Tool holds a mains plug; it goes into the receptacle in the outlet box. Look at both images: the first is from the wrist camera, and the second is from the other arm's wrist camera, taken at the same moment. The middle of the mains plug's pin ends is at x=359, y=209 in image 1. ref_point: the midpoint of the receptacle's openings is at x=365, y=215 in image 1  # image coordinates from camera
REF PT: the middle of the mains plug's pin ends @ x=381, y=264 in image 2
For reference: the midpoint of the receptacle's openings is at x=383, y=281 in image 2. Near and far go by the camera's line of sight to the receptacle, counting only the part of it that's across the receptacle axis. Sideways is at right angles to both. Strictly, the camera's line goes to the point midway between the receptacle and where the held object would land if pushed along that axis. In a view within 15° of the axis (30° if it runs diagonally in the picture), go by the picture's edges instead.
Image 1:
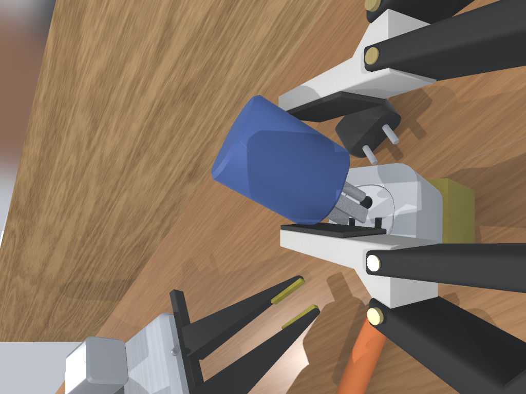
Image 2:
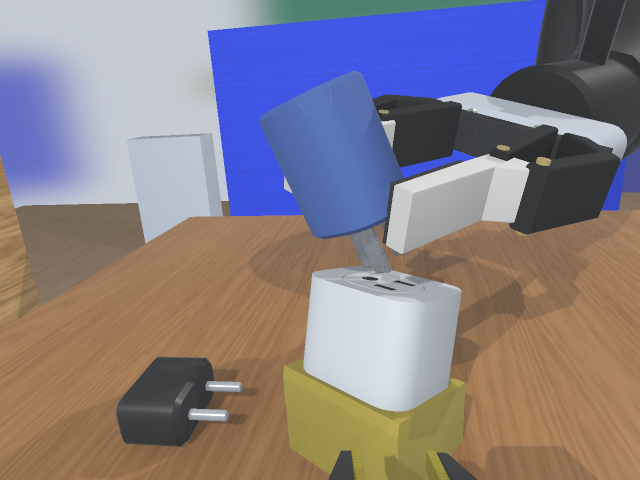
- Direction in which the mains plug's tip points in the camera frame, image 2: [0.41, 0.88, 0.24]
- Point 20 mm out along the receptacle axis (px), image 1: x=343, y=205
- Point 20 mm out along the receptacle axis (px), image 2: x=389, y=227
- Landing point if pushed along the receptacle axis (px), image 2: x=379, y=280
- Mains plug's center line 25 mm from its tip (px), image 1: x=313, y=182
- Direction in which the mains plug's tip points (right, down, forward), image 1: [0.85, 0.46, 0.27]
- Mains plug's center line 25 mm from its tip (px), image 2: x=354, y=202
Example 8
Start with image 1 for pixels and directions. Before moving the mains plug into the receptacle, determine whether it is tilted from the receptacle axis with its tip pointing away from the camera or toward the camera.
Toward
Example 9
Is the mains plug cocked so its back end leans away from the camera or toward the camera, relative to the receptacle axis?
Away
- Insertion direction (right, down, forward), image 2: [-0.10, 0.99, 0.14]
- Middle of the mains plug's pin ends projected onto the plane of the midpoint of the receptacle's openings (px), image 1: x=365, y=211
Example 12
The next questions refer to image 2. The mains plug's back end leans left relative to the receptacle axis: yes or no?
Yes
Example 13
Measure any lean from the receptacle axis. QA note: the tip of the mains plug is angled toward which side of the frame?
Right
